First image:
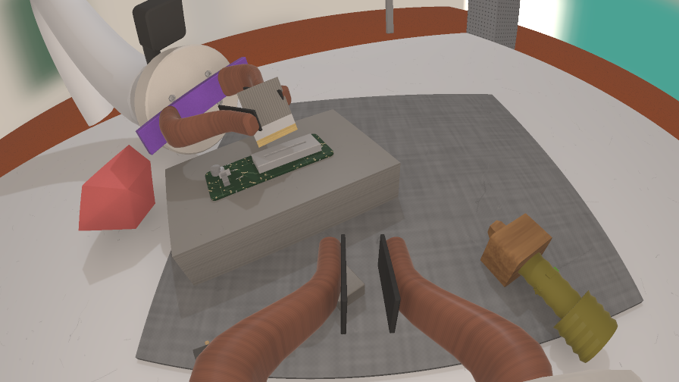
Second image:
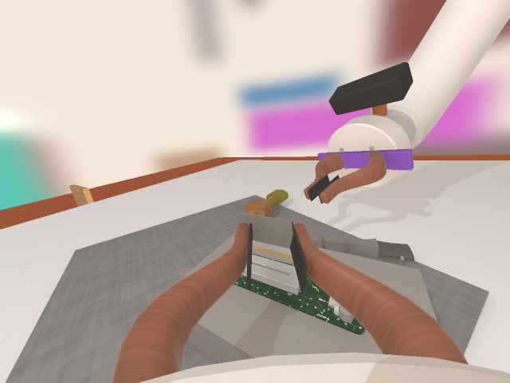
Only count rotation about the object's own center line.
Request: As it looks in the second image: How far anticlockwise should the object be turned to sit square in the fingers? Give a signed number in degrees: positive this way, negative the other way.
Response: 22

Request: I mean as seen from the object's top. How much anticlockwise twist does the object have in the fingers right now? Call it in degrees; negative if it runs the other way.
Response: -22
